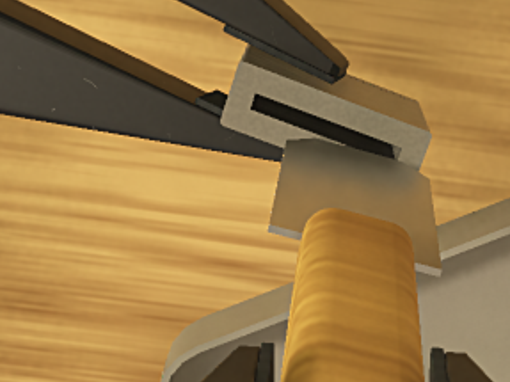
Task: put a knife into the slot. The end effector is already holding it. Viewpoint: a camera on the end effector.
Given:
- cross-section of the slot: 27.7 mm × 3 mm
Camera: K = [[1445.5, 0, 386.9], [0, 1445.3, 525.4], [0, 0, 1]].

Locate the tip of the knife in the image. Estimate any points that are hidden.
(357, 151)
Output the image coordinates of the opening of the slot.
(326, 128)
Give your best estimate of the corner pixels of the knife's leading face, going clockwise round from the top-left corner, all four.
(316, 138), (400, 160), (399, 163), (315, 141)
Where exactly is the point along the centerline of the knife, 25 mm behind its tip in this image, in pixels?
(356, 189)
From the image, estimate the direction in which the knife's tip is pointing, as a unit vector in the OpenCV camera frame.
[-0.01, -0.48, 0.88]
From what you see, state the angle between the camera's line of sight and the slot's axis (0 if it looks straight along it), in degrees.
9
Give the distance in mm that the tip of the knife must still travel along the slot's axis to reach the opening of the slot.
Can't tell exactly from nearly end-on: roughly 0 to 7 mm. A look from the side would help.
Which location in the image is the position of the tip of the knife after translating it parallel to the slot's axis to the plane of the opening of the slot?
(357, 150)
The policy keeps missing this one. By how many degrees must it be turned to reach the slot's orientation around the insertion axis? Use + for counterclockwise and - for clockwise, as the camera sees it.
-5°
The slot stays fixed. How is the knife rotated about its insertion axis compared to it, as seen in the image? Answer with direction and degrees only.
counterclockwise 5 degrees
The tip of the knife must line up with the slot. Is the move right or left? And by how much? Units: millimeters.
5.5 mm left
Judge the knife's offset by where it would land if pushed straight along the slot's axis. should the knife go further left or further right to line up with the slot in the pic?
further left
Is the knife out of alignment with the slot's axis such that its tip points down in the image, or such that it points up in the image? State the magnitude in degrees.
4° up
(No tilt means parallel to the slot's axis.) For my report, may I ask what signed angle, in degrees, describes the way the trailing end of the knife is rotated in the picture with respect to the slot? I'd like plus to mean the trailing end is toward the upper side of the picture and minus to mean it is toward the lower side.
-4°
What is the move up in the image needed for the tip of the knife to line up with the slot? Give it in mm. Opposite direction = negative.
3.9
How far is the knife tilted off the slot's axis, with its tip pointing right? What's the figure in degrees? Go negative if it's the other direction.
2
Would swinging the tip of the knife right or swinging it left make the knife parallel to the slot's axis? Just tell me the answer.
left
